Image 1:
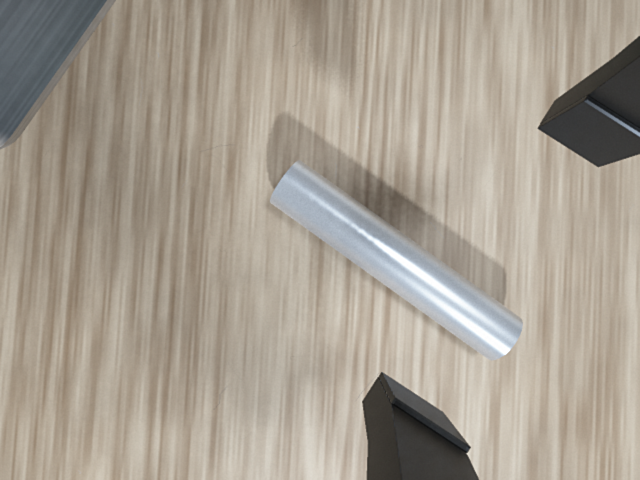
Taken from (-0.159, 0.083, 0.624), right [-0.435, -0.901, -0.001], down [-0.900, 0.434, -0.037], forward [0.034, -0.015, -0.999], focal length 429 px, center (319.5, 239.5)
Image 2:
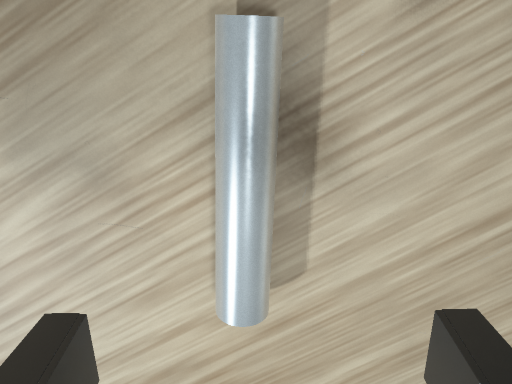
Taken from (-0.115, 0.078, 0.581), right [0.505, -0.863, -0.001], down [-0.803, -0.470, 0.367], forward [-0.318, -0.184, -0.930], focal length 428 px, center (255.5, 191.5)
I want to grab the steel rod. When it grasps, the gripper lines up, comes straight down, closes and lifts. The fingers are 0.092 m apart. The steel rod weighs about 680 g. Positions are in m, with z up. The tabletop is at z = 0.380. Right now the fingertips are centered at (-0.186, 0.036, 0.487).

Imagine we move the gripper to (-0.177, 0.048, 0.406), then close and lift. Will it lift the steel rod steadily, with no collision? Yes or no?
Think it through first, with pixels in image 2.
Open fingertips: (140, 191) and (349, 188)
Their height above the table: 0.026 m
Way in: clear.
The fingers overlap it by 0.002 m from their tips.
They meet a corner or a slope.
That's too steep for friction to hold.
Answer: No
